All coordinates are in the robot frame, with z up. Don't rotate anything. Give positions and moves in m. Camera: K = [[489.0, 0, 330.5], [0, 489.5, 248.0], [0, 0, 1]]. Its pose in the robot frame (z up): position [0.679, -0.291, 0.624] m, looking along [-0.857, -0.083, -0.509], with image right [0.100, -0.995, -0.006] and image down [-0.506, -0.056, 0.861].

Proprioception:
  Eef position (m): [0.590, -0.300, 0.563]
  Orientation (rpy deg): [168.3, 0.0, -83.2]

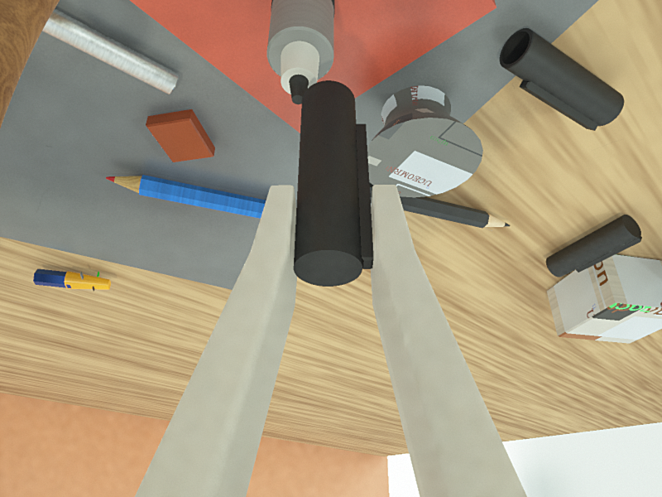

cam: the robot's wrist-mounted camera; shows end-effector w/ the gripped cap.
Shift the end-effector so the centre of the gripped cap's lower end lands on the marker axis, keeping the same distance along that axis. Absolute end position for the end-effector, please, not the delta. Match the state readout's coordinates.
[0.589, -0.292, 0.563]

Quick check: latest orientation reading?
[168.3, 0.0, -83.2]
